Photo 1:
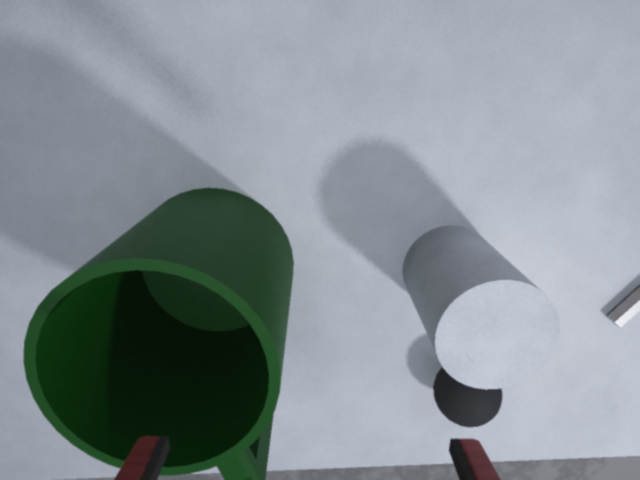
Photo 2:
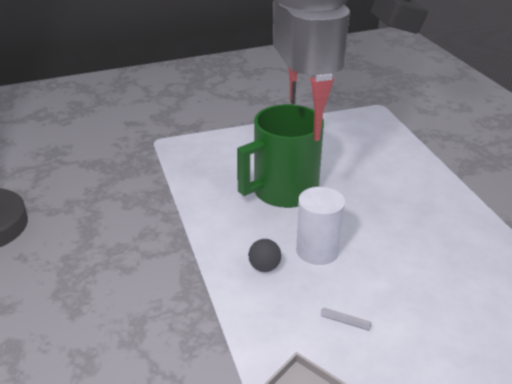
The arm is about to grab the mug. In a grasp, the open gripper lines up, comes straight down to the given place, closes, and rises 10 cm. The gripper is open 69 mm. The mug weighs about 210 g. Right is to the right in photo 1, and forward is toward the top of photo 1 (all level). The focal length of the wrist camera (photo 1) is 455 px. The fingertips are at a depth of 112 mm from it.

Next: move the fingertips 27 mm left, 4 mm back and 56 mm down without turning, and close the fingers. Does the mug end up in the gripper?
Yes.

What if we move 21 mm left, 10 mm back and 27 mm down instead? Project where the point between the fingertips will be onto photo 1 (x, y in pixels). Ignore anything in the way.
[242, 405]

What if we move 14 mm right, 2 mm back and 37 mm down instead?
[355, 363]

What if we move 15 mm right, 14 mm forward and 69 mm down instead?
[351, 278]

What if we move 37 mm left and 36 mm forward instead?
[140, 314]
